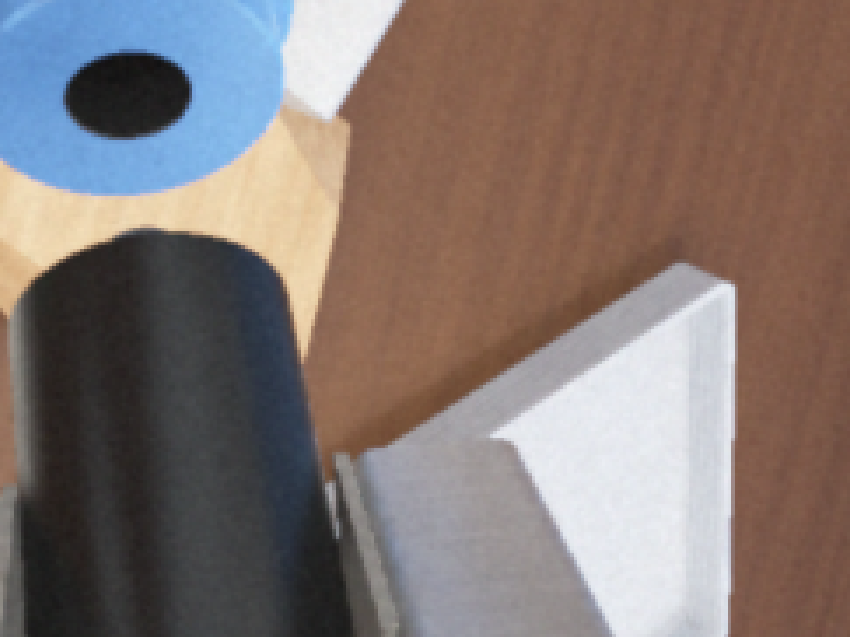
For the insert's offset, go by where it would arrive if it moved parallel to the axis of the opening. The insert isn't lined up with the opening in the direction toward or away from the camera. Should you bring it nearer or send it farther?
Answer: Nearer
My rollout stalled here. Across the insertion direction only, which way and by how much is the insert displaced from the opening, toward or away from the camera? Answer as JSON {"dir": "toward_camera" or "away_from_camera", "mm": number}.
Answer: {"dir": "away_from_camera", "mm": 5.1}
